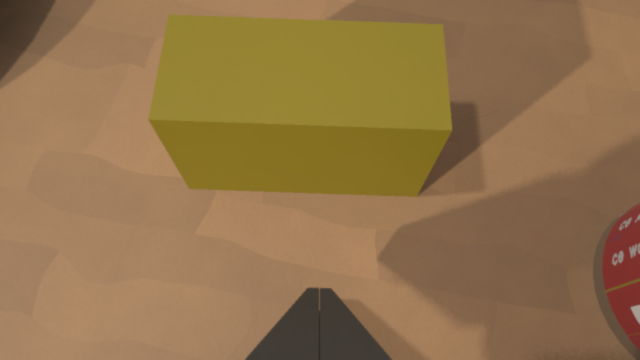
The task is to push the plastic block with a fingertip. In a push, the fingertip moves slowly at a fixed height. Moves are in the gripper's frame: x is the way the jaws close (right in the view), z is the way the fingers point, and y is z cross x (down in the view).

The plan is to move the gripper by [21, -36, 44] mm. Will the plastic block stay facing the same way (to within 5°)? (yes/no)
no

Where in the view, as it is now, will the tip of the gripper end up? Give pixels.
[393, 99]

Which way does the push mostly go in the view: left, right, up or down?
up

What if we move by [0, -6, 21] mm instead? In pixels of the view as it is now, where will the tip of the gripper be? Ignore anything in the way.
[319, 228]

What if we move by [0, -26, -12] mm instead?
[321, 233]

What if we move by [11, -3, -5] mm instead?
[367, 300]
